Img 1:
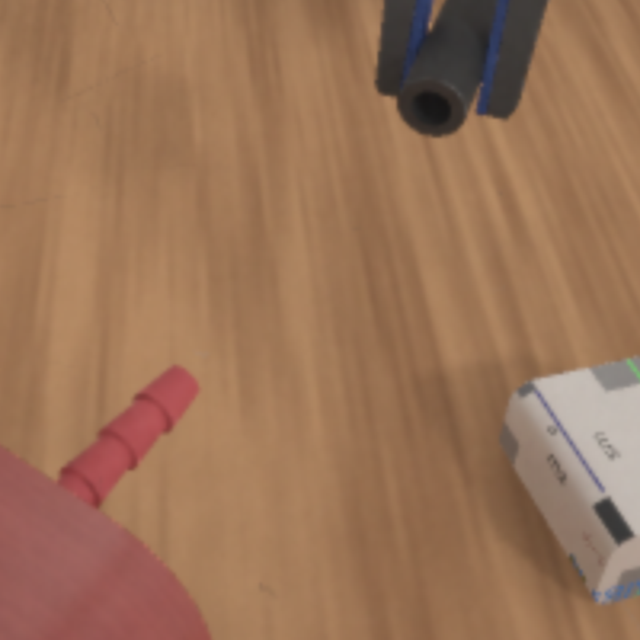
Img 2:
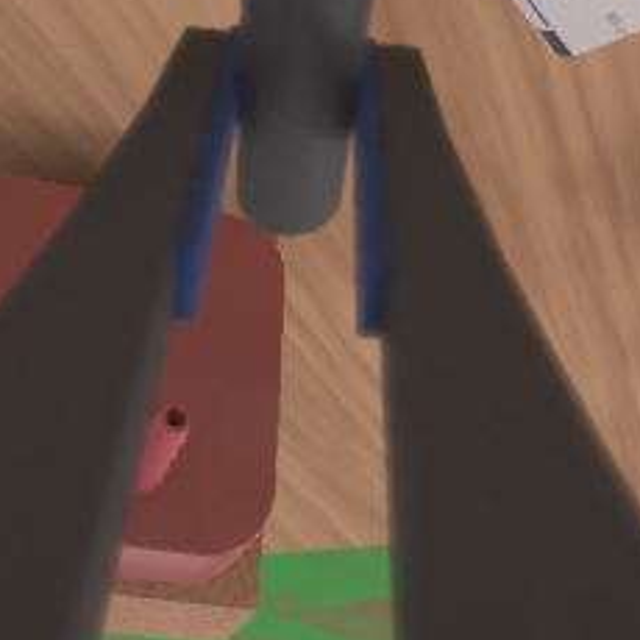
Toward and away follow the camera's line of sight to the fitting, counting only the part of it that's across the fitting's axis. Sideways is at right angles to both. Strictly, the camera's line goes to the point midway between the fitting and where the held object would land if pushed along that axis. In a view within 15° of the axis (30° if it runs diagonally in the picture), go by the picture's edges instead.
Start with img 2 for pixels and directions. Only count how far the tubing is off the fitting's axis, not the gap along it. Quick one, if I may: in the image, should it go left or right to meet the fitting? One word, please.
right

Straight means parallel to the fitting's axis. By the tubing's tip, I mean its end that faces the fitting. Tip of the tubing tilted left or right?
Right

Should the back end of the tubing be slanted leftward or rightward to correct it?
It should be slanted rightward.

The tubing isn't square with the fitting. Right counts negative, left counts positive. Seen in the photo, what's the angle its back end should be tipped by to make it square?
-13°

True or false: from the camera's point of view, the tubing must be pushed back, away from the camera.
True
